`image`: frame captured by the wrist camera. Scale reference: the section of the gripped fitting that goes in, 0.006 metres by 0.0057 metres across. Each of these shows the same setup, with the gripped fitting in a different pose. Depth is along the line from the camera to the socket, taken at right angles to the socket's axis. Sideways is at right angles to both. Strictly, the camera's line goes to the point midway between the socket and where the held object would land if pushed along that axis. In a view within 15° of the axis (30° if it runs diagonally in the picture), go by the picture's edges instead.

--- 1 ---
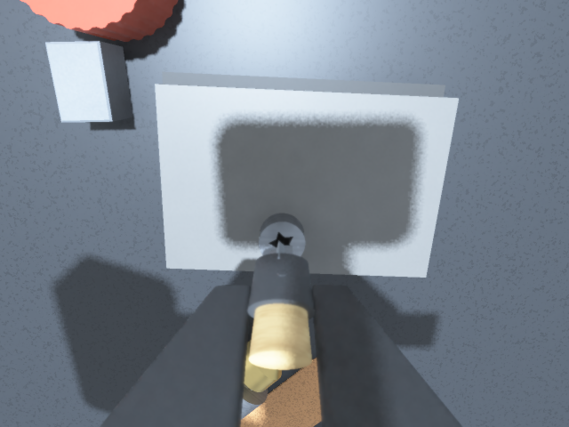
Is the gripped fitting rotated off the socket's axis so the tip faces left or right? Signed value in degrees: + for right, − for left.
0

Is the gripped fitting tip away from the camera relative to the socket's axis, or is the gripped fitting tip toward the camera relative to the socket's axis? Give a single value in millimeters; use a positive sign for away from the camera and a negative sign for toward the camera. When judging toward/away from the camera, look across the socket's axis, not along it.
0.0

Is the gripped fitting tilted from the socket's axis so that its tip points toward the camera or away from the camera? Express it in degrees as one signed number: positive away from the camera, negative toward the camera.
0

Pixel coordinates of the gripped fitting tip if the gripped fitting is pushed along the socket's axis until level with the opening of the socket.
x=282, y=243

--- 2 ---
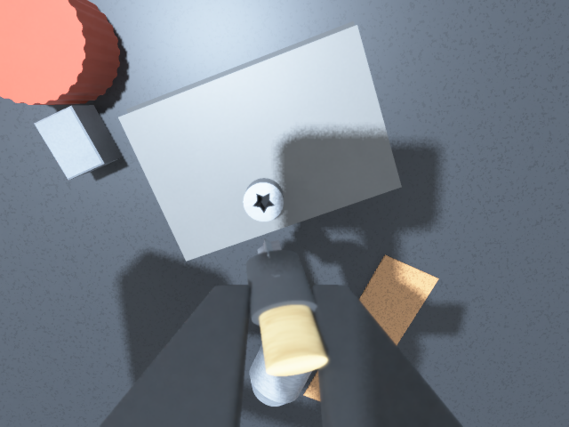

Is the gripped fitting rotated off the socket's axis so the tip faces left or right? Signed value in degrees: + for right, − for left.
-8

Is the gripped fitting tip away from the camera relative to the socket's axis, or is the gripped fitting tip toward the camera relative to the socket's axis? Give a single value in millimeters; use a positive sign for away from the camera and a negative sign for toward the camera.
5.2

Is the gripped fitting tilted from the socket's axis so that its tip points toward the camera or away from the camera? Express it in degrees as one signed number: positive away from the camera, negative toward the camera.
-4

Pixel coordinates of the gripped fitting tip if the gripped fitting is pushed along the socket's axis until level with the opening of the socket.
x=271, y=219

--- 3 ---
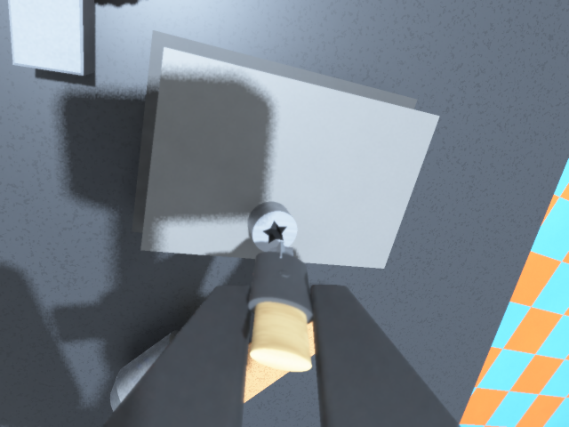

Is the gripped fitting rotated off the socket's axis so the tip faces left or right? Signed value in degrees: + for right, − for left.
11

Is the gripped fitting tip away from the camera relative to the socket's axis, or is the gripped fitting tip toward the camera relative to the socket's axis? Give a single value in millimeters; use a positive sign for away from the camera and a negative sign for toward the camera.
1.6

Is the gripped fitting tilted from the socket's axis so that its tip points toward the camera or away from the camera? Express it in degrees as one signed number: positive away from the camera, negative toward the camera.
11

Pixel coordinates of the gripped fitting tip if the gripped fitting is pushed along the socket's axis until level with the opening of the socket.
x=274, y=238

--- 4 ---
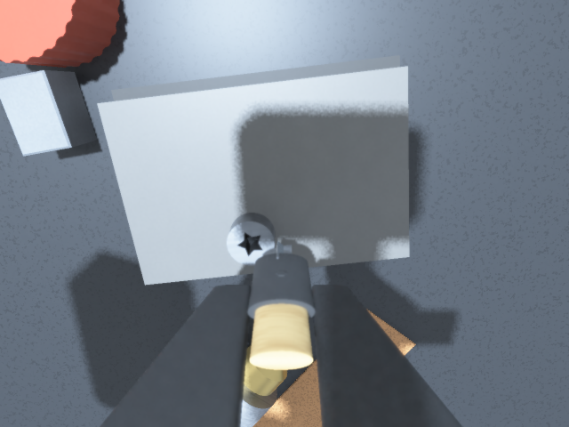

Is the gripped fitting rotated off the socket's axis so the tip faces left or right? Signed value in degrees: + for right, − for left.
0

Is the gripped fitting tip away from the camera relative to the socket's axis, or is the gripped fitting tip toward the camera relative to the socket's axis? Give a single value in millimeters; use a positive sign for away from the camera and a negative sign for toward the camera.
0.0

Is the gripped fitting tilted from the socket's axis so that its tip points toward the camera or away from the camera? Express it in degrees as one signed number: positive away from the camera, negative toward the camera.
0

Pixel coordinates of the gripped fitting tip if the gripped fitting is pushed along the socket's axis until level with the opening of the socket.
x=281, y=246
